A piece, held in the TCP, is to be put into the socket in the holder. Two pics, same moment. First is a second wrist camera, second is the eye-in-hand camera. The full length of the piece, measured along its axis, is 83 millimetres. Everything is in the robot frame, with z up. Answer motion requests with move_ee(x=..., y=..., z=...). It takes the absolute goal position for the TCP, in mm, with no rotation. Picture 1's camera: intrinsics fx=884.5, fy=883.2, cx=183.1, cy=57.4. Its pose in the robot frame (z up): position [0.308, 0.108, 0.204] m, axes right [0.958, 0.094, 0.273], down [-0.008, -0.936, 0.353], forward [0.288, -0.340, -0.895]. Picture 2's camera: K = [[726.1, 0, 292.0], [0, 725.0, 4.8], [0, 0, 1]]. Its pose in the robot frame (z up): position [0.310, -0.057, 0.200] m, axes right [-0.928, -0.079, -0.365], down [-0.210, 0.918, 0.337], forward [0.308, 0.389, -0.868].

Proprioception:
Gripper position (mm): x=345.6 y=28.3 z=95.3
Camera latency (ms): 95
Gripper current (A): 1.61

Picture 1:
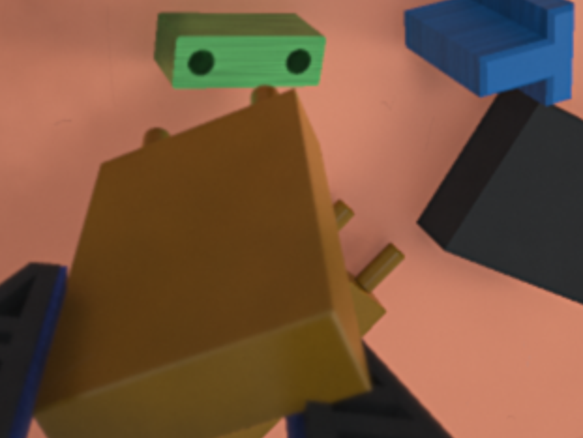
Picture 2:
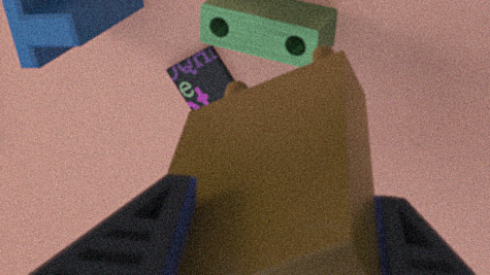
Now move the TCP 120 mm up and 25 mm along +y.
move_ee(x=345.6, y=53.3, z=215.3)
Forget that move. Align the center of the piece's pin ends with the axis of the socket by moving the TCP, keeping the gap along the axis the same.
move_ee(x=362.9, y=31.8, z=95.3)
